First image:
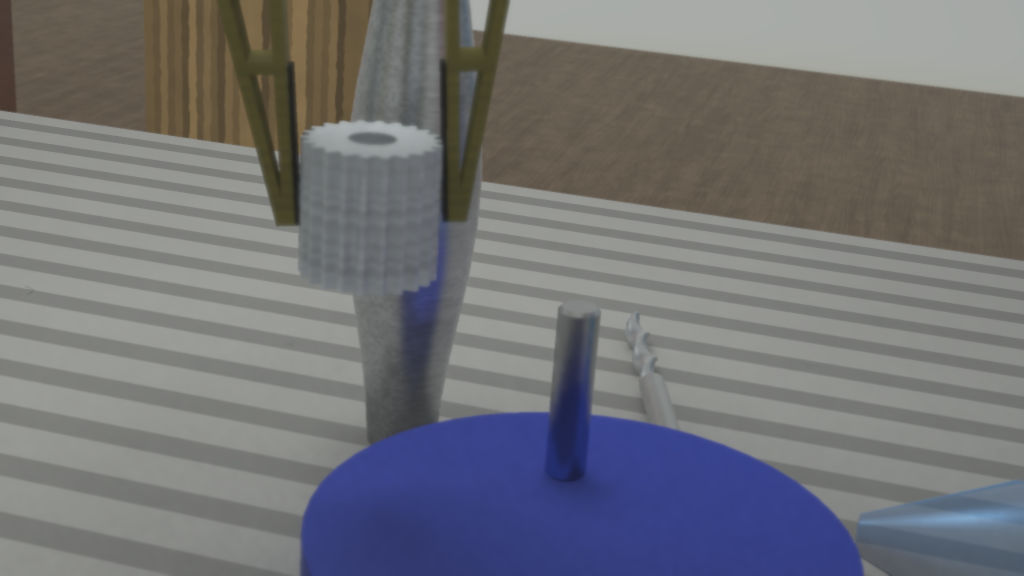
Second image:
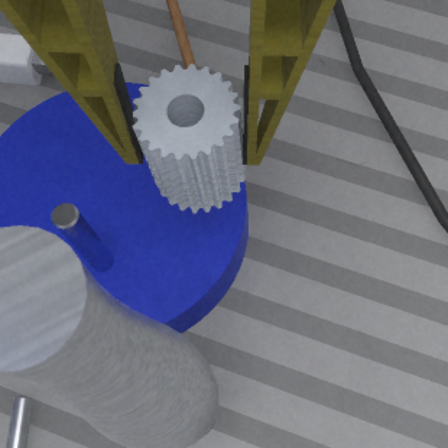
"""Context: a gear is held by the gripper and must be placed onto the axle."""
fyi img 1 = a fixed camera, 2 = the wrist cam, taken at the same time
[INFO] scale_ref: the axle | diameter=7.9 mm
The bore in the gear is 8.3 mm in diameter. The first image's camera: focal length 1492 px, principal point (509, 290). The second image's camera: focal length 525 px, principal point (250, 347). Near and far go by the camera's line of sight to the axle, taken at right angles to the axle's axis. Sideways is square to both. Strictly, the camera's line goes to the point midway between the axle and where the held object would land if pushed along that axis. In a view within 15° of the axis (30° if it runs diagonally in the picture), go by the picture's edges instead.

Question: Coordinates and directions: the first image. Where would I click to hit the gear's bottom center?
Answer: (367, 271)
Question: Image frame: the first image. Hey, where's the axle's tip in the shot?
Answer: (579, 306)
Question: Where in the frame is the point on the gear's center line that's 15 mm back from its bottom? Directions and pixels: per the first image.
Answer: (370, 188)
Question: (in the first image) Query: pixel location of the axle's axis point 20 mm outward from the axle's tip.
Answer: (589, 202)
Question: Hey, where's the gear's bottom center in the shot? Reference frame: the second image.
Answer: (200, 171)
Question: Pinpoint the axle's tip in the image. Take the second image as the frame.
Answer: (64, 214)
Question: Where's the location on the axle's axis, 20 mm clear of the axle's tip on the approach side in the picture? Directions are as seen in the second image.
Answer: (31, 175)
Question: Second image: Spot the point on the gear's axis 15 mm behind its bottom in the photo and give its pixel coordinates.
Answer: (191, 135)
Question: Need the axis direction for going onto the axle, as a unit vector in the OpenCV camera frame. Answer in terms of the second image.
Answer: [0.04, 0.23, 0.97]
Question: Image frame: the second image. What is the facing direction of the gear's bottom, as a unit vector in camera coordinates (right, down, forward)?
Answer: [0.04, 0.23, 0.97]
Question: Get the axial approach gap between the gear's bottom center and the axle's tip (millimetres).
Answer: 8.1
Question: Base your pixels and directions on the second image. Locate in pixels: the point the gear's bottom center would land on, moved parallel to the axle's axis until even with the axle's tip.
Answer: (204, 187)
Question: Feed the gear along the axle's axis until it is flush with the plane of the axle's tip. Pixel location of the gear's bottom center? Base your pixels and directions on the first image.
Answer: (366, 315)
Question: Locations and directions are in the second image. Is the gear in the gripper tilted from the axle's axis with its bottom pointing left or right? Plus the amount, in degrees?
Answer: 0 degrees
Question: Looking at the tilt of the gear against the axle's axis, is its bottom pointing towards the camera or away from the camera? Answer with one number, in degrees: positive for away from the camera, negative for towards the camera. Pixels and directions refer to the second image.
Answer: 0
